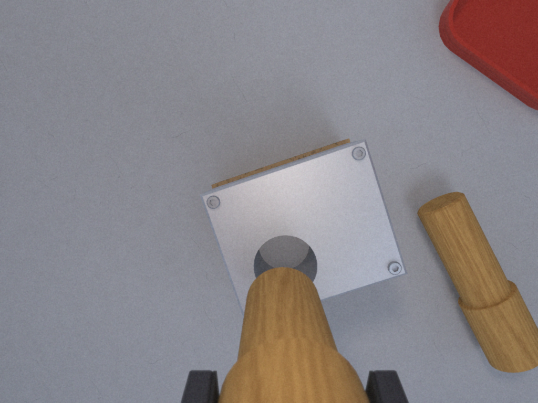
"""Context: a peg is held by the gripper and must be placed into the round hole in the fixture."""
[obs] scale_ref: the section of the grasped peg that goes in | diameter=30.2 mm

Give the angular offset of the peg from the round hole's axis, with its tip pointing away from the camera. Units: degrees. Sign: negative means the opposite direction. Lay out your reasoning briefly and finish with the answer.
If it were straight, the peg would be seen about 20° from end-on
It's seen about 22° from end-on
Its back end leans 22 - 20 = 2° away from the camera, so its tip points toward the camera
Answer: -2
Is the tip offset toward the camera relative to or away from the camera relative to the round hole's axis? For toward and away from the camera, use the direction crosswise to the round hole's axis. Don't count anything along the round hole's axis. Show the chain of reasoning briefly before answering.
Tip at (282, 301), round hole at (285, 266)
Gap along the axis ≈ 26.7 mm
Pushed straight in, it lands at (281, 281)
Its miss has a component of 14.8 px away from the camera
Scale that way ≈ 2.02 px/mm
Offset = 14.8 / 2.02 = 7.3 mm
Answer: Away
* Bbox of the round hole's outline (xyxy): [253, 235, 317, 297]
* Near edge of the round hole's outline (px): (283, 235)
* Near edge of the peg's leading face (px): (281, 269)
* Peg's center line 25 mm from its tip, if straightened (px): (283, 325)
